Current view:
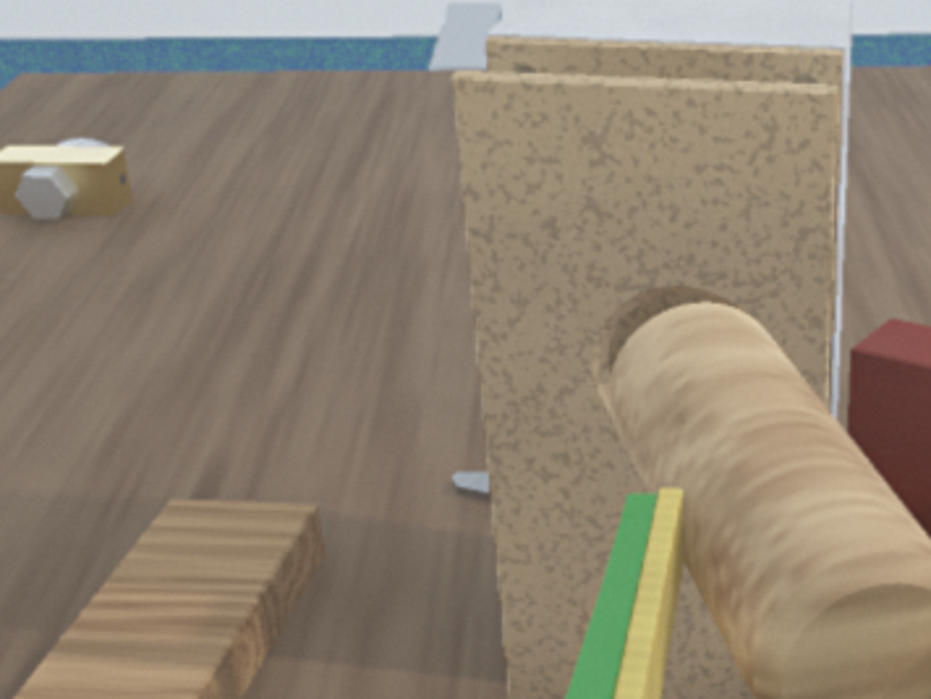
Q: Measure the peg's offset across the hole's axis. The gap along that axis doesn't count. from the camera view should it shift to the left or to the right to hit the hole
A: to the left

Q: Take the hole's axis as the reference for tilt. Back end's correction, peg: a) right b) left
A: b

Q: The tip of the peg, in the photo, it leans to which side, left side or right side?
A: left

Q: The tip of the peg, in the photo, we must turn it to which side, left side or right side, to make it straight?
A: right

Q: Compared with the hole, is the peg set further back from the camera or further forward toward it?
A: Further forward
